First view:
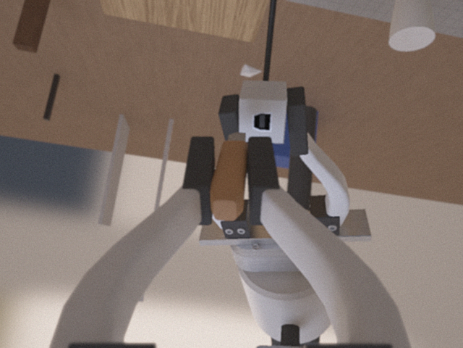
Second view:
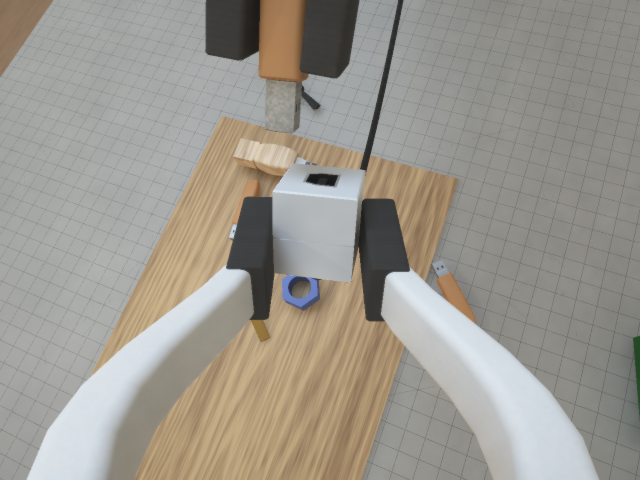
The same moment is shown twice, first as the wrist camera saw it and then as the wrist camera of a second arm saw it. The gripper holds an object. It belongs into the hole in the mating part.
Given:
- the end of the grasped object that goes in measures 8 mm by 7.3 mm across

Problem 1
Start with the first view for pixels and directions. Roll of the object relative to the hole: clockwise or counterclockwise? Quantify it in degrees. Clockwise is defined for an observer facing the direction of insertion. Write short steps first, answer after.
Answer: Across its leading end, its midline runs from (229, 140) to (245, 140)
Matched to the hole, that would run from (229, 140) to (245, 141)
So it's rolled about 1° counterclockwise
=> Counterclockwise, 1 degree

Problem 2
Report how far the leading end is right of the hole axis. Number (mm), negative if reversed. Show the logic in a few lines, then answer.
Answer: Leading end at (237, 140), hole at (262, 121)
Gap along the axis ≈ 13.1 mm
Pushed straight in, it lands at (240, 127)
Its miss has a component of 20.9 px left
Scale that way ≈ 2.16 px/mm
Offset = 20.9 / 2.16 = 9.7 mm
=> -9.7

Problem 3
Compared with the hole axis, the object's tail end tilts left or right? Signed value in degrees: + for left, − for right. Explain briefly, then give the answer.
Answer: Leading end at (237, 140)
50 mm back along its center line: (225, 206)
If it were straight, that would be at (222, 216)
The difference has a component of 2.0 px right
At about 3.18 px/mm, that's 2.0 / 3.18 = 0.6 mm
Its tail end leans asin(0.6 / 50) = 1° that way, so its leading end points left
=> -1

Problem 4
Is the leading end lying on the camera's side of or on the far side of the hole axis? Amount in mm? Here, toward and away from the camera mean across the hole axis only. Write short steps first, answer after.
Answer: The first view: leading end at (237, 140), hole at (262, 121)
The second view: leading end at (281, 129), hole at (322, 179)
Let g be the gap along the axis, d the offset away from the first view's camera, and s the offset to the right in the first view
s ≈ -9.7 mm
In the first view it looks 8.8 mm out along the axis: 0.43 g + 0.9 d + 0.06 s = 8.8
In the second view it looks 11.7 mm out along the axis: 0.94 g - 0.34 d - 0.09 s = 11.7
Solving: g = 13.0 mm, d = 4.2 mm
=> Far side, 4.2 mm

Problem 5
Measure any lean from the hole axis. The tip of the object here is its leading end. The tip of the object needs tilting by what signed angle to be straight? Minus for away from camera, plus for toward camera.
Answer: +5°
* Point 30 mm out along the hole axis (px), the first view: (259, 155)
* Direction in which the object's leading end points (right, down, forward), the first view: [0.09, -0.49, 0.87]
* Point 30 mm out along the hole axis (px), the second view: (327, 58)
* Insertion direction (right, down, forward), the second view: [-0.04, 0.88, 0.47]
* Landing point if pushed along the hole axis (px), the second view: (281, 179)
